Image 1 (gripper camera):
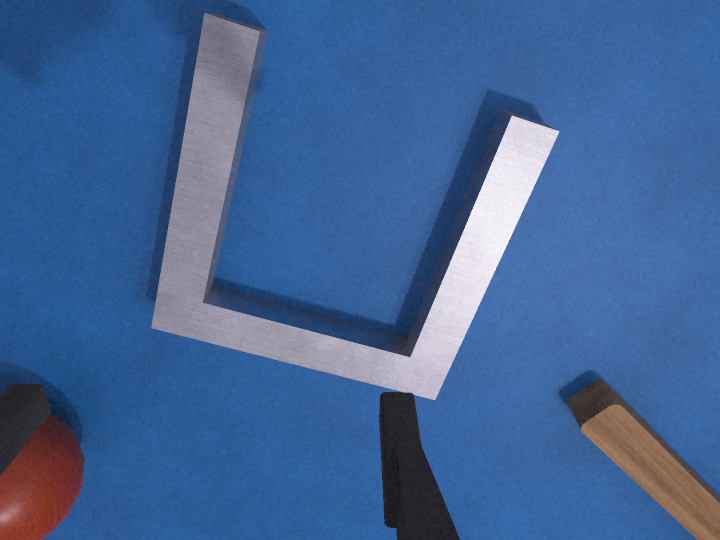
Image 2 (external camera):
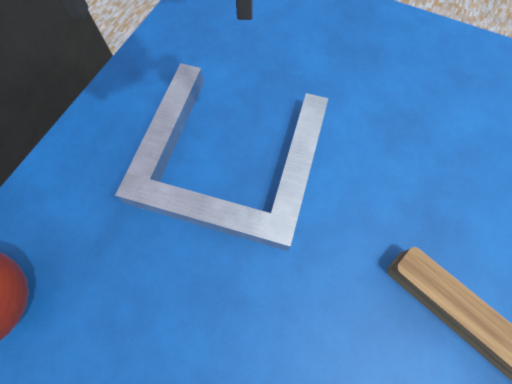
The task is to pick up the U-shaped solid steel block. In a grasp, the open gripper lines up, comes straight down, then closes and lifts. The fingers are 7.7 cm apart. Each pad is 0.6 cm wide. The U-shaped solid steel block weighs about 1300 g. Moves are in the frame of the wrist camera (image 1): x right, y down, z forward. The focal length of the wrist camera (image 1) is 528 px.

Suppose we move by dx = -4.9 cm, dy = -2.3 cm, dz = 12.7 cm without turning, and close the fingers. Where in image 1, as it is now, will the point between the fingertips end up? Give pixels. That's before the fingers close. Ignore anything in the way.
(183, 286)

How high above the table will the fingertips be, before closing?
1.6 cm

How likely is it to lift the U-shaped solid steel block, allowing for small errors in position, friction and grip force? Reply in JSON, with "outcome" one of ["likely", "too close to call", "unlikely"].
{"outcome": "unlikely"}
